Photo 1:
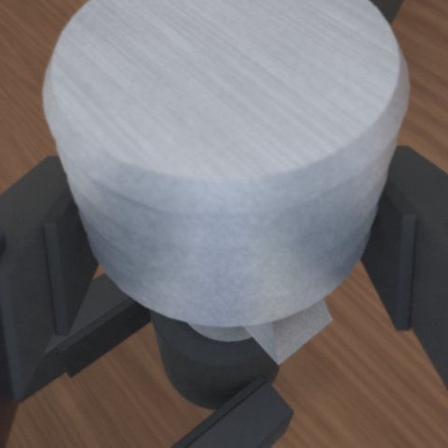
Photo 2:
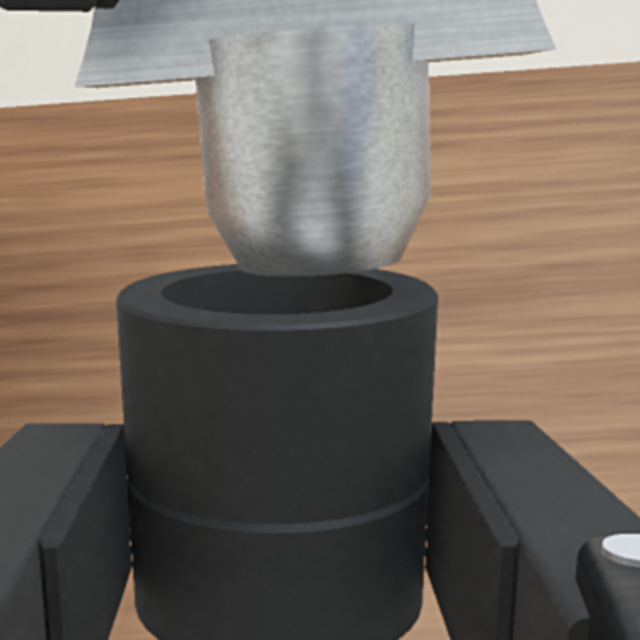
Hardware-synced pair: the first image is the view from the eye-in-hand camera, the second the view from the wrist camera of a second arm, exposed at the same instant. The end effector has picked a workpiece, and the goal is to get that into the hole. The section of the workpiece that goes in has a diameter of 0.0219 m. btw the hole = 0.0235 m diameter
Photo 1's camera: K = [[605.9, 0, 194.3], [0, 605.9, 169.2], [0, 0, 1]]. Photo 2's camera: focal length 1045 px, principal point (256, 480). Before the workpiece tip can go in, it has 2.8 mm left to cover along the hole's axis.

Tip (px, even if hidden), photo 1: (229, 305)
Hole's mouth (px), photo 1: (220, 293)
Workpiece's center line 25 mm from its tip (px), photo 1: (227, 241)
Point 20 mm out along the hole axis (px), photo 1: (219, 249)
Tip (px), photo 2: (320, 262)
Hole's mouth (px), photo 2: (276, 289)
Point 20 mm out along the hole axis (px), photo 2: (275, 78)
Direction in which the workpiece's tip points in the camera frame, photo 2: [0.07, 0.94, 0.34]
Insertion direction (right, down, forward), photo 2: [0.01, 0.93, 0.37]
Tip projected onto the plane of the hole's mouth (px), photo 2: (320, 291)
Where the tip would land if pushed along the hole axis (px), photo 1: (229, 310)
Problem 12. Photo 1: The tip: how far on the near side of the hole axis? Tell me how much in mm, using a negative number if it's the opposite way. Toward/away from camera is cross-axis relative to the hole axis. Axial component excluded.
4.1
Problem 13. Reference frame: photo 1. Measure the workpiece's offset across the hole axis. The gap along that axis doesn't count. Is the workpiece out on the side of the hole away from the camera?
No
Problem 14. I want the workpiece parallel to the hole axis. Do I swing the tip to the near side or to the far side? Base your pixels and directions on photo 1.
Far side
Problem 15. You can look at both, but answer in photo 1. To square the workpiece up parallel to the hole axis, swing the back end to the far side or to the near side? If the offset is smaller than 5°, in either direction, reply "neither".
neither
